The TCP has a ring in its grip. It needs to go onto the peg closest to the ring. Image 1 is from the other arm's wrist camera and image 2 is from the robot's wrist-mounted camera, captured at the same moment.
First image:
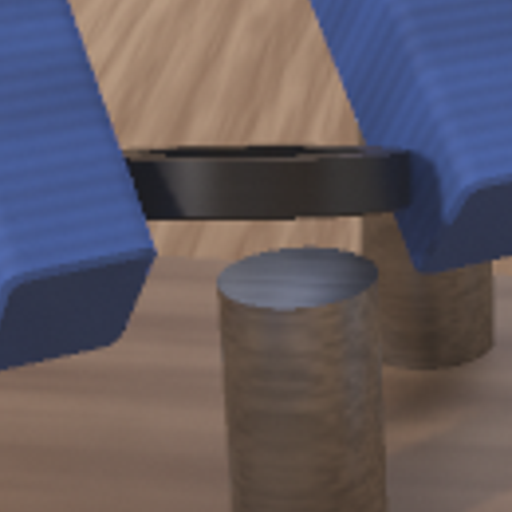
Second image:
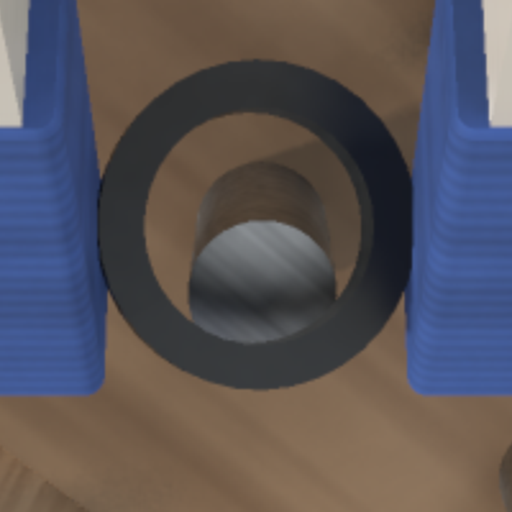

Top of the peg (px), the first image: (298,276)
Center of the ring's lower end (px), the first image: (252,209)
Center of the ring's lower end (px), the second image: (251,229)
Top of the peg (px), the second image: (262,295)
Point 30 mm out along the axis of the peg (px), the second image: (264,420)
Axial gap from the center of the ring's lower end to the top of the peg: 4 mm
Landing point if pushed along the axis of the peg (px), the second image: (251,217)
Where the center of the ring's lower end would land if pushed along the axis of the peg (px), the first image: (255,252)
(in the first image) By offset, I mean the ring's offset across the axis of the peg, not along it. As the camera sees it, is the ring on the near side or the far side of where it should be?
the far side
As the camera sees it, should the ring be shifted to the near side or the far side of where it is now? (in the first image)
the near side
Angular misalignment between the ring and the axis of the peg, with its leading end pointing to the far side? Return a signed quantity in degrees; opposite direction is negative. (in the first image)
-17
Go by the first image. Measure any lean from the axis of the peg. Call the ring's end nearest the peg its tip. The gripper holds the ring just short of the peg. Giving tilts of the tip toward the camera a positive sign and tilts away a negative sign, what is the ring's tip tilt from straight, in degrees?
+17°
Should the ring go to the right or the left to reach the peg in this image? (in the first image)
The right
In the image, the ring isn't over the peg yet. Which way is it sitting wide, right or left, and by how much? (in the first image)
Left, 3 mm
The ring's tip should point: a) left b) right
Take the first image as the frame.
b
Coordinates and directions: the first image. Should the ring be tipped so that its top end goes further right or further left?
left
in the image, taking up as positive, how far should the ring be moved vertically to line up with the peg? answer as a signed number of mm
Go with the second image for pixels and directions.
-6 mm
